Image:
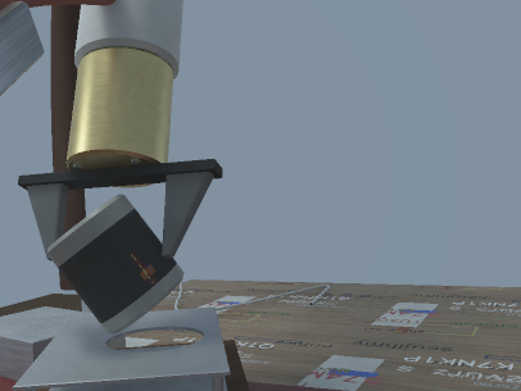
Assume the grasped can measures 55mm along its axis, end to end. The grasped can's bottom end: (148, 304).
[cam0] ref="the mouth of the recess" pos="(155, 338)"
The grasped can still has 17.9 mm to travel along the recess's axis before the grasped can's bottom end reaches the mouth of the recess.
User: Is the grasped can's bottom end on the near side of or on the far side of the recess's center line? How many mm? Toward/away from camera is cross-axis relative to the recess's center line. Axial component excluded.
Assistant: Hard to tell from this view: somewhere between 9 mm to the near side and 3 mm to the far side. A closer look or another angle would help.

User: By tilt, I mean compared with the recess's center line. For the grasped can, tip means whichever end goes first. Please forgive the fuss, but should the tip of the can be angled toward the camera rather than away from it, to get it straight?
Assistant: No

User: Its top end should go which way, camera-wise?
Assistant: Toward the camera.

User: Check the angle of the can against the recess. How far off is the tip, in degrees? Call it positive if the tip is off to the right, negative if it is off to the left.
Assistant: +33°

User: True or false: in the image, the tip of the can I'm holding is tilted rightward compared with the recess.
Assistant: True

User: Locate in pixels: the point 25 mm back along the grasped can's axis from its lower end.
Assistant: (118, 266)

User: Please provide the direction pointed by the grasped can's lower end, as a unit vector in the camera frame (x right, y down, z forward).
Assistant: [0.61, 0.79, -0.01]

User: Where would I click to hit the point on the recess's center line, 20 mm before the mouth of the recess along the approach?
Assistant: (152, 299)

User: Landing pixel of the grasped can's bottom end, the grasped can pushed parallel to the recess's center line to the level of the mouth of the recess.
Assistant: (150, 339)
